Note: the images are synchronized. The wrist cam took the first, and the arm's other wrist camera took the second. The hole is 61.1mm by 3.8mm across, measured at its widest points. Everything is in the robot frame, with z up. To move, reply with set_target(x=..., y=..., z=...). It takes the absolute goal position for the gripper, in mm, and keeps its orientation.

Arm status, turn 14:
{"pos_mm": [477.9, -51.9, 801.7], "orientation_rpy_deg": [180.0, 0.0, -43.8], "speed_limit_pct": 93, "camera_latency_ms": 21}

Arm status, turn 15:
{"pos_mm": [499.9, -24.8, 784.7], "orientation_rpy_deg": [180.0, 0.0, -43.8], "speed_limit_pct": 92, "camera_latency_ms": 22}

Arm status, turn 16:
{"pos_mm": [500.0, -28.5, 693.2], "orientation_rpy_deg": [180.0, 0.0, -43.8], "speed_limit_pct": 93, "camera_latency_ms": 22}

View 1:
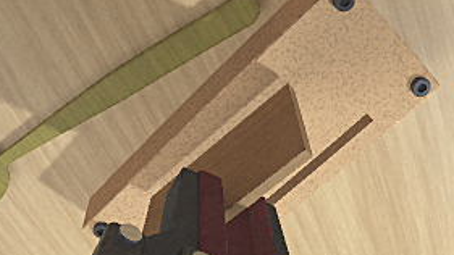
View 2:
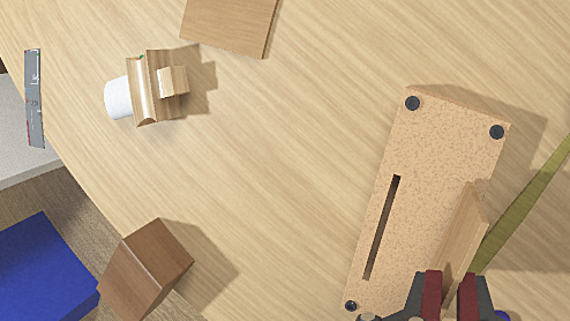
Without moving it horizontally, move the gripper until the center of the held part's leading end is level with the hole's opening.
set_target(x=500.0, y=-28.5, z=689.4)
